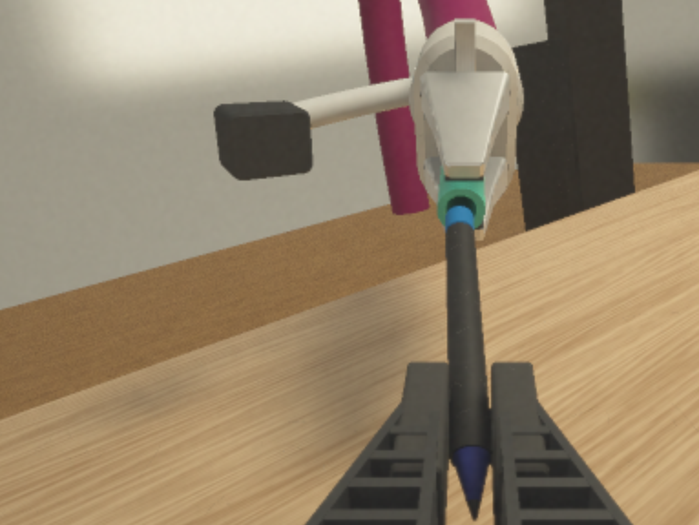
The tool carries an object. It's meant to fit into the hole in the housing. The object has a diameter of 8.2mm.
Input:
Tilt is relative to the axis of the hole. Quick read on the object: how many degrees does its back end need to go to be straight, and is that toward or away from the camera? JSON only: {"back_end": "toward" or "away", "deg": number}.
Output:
{"back_end": "toward", "deg": 5}
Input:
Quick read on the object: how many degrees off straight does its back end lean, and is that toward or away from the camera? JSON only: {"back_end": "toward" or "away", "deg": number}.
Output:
{"back_end": "away", "deg": 5}
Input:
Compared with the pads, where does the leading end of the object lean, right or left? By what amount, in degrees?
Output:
3° left
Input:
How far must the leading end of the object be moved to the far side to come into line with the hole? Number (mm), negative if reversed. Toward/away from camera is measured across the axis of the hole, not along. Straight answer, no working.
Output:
11.7
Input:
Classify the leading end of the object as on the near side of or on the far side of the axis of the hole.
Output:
Near side
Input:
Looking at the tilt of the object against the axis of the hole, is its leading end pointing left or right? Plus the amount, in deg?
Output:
3° left
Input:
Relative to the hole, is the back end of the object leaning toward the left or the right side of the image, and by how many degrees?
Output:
Toward the right side, 3 degrees
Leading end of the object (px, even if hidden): [459, 216]
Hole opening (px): [461, 210]
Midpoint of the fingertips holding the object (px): [470, 400]
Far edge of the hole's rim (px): [460, 224]
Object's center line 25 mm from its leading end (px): [461, 267]
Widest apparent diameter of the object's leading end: 21 px
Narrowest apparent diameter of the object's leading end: 18 px
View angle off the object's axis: 32°
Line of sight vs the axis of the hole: 26°
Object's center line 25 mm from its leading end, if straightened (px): [457, 260]
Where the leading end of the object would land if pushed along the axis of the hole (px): [460, 178]
